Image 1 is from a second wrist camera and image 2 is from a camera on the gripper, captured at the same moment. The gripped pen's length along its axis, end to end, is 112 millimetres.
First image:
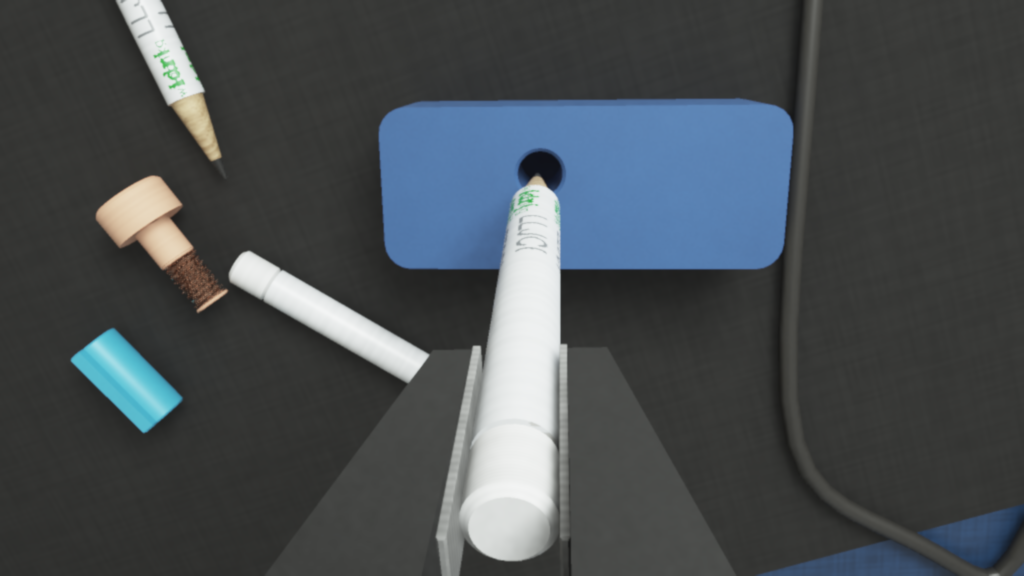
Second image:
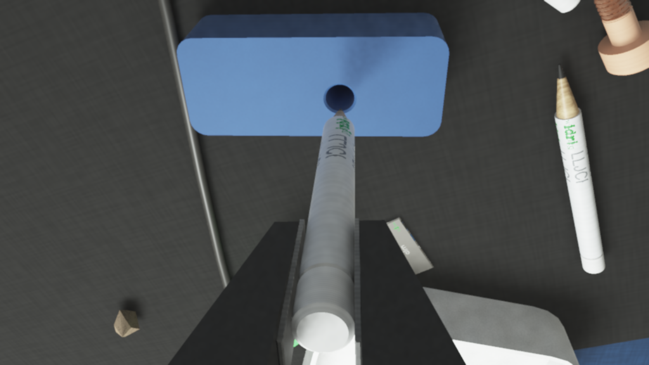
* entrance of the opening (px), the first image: (540, 174)
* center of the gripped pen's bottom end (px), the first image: (537, 175)
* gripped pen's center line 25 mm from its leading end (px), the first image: (534, 214)
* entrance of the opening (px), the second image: (339, 98)
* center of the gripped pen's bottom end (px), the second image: (340, 109)
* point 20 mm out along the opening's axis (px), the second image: (337, 125)
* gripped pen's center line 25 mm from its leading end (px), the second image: (338, 134)
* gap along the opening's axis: 7.2 mm
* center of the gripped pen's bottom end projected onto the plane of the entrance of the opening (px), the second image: (341, 100)
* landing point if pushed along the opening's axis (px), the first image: (537, 171)

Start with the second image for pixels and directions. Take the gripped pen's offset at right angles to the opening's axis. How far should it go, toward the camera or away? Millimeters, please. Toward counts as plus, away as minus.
+0.7 mm

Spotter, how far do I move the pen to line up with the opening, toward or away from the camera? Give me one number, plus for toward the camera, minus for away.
+0.7 mm

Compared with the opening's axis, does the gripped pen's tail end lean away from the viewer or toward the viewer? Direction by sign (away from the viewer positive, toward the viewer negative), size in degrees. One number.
-9

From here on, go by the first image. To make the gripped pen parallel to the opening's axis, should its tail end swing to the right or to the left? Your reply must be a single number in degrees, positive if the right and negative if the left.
1

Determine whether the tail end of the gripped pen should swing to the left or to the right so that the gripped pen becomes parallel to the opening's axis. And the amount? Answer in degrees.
1° right
